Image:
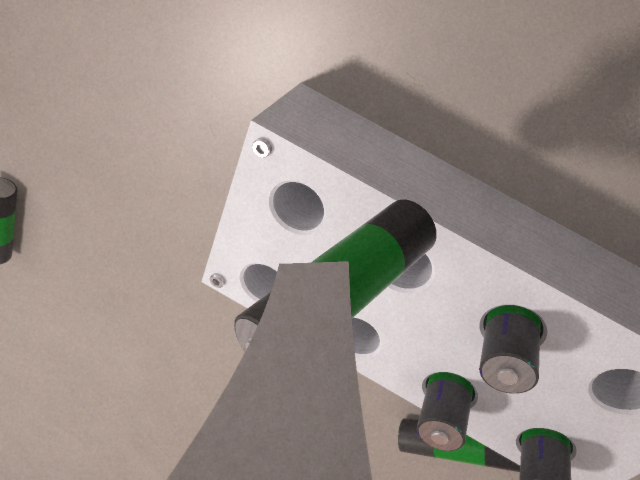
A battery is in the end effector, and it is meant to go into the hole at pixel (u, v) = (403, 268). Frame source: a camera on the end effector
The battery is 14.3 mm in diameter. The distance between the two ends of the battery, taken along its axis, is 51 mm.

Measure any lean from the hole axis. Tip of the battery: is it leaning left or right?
Right.
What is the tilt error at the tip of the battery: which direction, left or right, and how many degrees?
Right, 19.7°
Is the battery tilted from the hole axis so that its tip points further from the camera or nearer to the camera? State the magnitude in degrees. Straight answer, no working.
7.7° nearer
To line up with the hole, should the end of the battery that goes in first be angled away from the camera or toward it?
away
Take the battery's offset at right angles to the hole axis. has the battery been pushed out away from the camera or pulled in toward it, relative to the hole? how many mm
pulled in toward the camera, 21.7 mm
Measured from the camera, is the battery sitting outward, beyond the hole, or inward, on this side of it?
Inward
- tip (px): [411, 225]
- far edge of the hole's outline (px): [395, 287]
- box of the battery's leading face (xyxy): [387, 198, 437, 251]
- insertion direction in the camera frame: [0.35, -0.54, 0.77]
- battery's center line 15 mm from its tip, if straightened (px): [396, 260]
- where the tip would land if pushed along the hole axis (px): [420, 203]
